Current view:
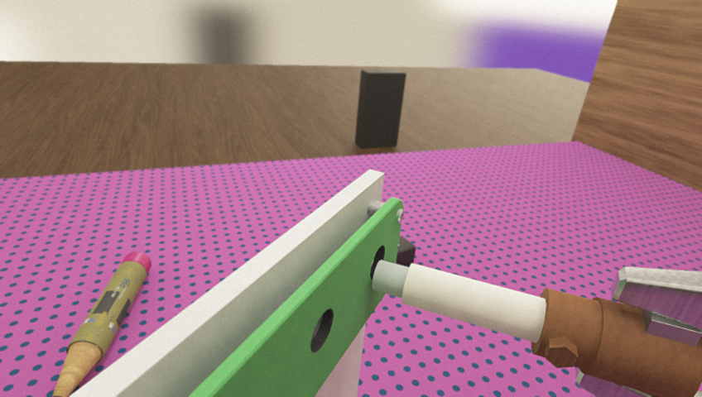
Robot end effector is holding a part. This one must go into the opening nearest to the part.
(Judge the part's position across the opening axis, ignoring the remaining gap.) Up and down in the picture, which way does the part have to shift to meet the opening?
Up
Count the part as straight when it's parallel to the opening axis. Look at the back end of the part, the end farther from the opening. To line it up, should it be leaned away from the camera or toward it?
Toward it
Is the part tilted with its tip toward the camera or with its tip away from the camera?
It's tilted 5° with its tip toward the camera.
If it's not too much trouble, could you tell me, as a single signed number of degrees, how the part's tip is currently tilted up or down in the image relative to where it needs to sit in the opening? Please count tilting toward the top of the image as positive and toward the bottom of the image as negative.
-4°
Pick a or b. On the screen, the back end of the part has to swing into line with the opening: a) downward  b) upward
a
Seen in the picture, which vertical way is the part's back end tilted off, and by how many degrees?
Up, 4°
